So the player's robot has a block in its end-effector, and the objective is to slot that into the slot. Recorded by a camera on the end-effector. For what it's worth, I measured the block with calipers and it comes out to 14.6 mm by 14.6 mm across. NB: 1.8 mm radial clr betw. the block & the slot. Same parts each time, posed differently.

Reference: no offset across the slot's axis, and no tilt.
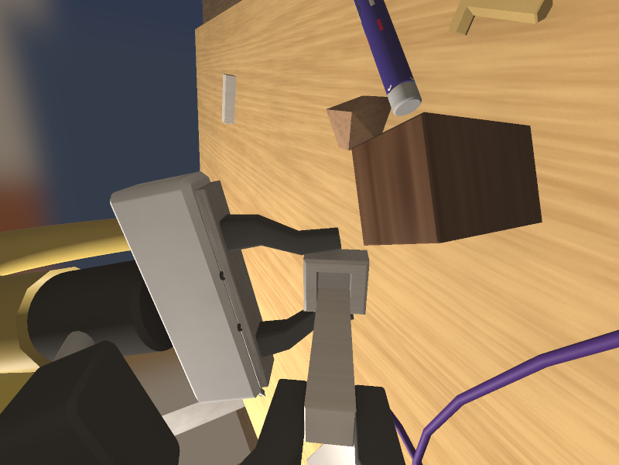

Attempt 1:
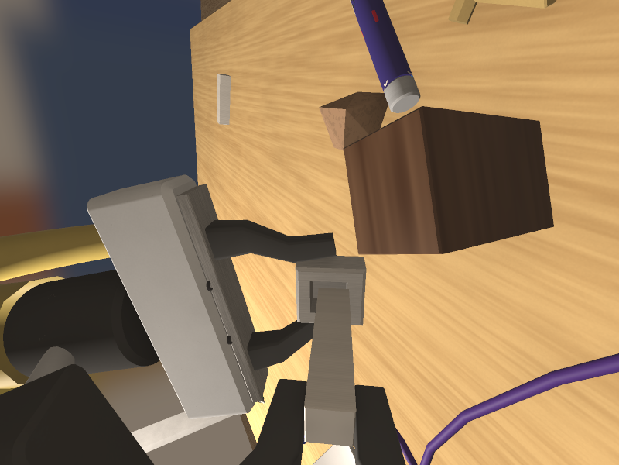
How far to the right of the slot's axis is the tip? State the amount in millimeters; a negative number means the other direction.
2

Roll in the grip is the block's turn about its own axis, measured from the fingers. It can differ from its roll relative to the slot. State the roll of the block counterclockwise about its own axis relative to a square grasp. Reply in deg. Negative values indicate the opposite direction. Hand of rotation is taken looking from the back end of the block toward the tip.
0

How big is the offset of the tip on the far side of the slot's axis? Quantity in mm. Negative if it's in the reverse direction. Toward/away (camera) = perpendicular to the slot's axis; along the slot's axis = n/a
1

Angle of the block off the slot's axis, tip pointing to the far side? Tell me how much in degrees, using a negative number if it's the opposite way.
0

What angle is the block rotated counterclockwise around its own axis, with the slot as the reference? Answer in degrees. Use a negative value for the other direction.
-1
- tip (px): [333, 300]
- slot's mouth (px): [328, 298]
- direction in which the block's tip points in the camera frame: [0.10, -0.35, 0.93]

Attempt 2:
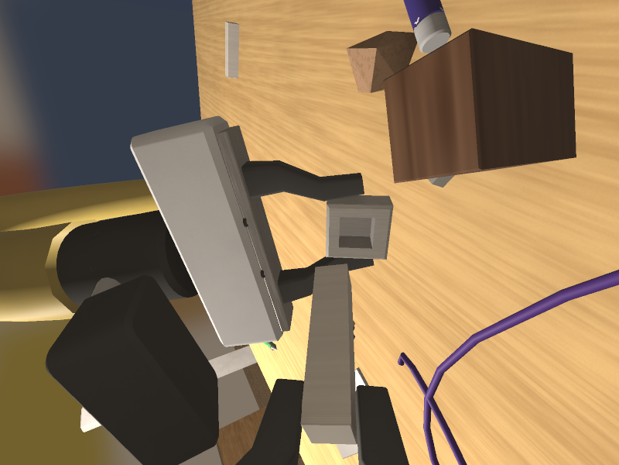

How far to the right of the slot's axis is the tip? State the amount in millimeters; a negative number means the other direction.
-12

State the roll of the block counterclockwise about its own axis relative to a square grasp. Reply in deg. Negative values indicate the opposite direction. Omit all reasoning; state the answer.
11

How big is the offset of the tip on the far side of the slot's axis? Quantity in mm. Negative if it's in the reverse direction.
8

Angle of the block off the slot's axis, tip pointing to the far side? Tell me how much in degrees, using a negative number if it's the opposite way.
-10

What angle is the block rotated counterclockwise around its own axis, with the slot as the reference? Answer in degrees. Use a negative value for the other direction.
11
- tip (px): [333, 276]
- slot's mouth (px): [356, 233]
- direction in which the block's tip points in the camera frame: [0.09, -0.61, 0.79]

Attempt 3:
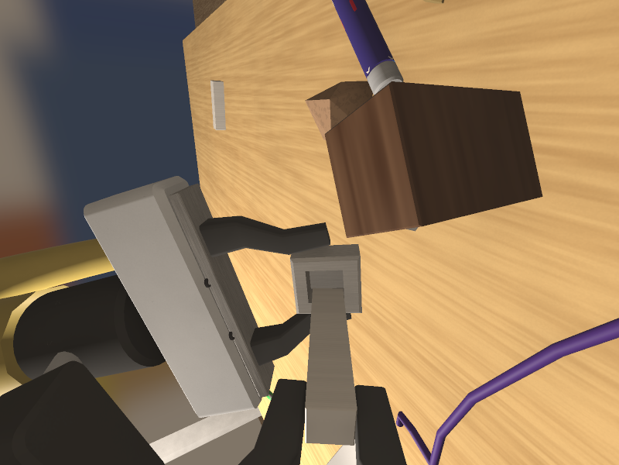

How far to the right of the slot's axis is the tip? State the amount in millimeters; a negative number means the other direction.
2

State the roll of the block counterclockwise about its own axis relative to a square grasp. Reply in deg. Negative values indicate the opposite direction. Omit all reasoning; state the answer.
0

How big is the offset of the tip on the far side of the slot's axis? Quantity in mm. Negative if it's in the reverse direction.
6

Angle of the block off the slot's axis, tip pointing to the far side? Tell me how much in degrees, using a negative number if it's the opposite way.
0

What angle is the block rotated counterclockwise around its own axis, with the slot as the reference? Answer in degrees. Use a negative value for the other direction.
-5
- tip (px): [327, 300]
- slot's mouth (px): [325, 287]
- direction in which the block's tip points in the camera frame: [0.05, -0.35, 0.93]

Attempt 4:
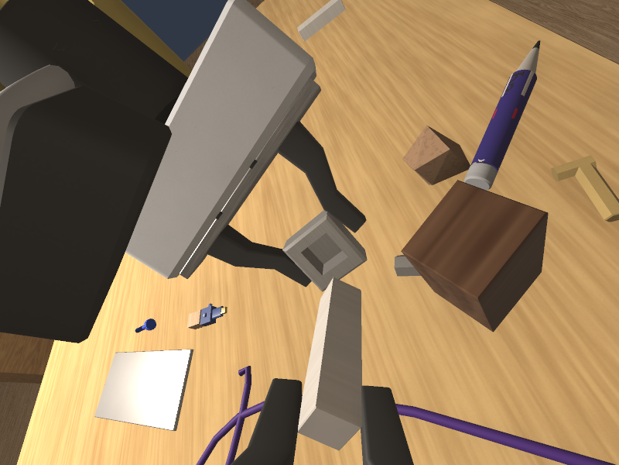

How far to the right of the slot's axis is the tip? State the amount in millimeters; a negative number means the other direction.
9

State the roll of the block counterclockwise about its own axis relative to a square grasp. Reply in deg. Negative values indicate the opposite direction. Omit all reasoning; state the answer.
-24

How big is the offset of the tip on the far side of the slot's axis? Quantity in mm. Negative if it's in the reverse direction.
10

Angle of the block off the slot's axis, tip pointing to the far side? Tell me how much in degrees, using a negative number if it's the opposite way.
-5

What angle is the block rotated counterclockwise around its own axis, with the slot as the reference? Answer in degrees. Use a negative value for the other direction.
24
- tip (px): [340, 293]
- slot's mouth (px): [324, 254]
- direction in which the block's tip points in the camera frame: [0.16, -0.43, 0.89]

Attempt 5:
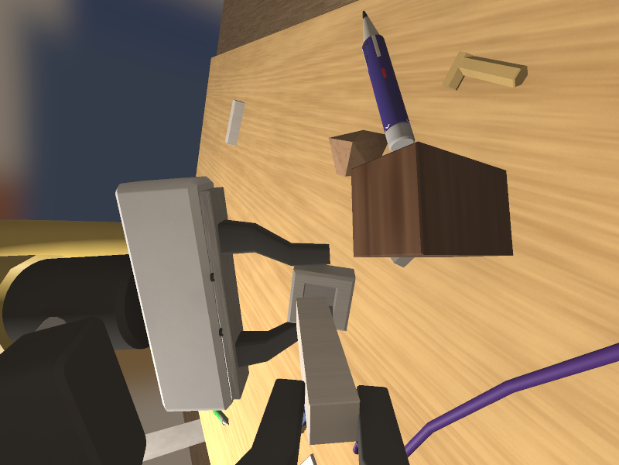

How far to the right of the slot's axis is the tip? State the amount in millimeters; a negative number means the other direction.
-4

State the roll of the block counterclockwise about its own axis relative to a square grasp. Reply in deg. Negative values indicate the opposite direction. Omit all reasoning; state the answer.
0

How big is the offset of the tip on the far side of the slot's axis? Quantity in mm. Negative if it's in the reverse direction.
-2

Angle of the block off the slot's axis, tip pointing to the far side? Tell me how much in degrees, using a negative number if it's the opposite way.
0

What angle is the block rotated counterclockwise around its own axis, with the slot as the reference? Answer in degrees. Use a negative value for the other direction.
7
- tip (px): [310, 310]
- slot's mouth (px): [318, 300]
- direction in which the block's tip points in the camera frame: [-0.09, -0.26, 0.96]

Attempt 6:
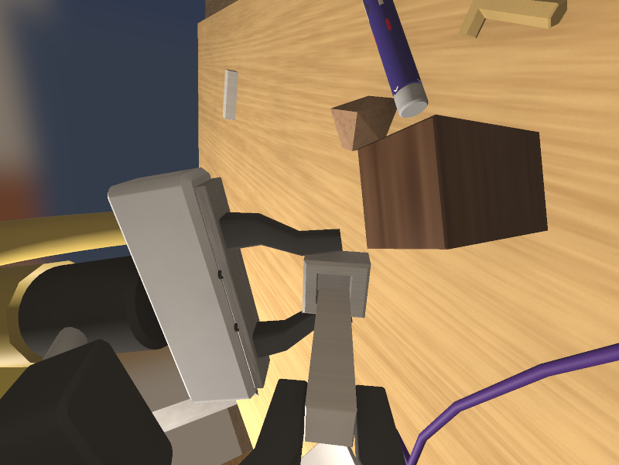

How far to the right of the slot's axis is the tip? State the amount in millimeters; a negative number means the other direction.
0

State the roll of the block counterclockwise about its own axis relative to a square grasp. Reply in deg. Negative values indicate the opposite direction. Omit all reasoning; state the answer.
-2

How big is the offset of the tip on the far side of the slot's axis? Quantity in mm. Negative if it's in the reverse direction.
0

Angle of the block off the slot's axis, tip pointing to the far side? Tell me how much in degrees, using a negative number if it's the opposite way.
0

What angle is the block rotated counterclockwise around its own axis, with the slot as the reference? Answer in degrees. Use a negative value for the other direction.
0
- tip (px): [333, 301]
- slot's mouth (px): [333, 290]
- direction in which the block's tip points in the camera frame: [0.10, -0.35, 0.93]

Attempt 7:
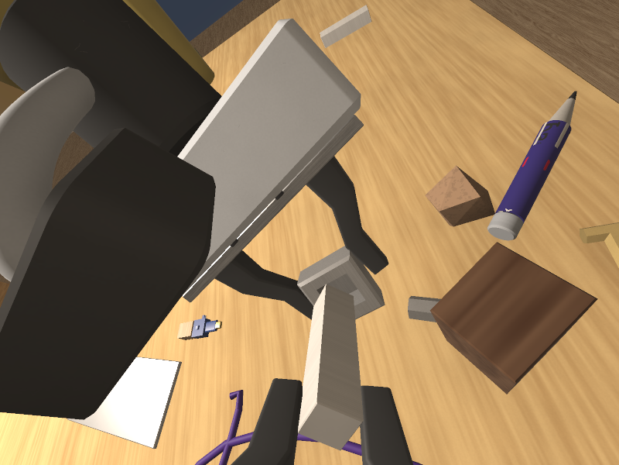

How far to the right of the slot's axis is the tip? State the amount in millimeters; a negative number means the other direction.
-4

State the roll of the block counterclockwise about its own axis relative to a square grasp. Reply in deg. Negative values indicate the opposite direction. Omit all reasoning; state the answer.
-24

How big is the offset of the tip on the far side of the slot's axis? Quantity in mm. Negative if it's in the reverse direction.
-1

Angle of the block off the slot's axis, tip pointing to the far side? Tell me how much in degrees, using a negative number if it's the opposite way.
0

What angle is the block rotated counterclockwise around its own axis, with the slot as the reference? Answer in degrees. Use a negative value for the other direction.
31
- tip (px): [333, 300]
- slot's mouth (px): [340, 295]
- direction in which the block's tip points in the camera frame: [0.10, -0.35, 0.93]
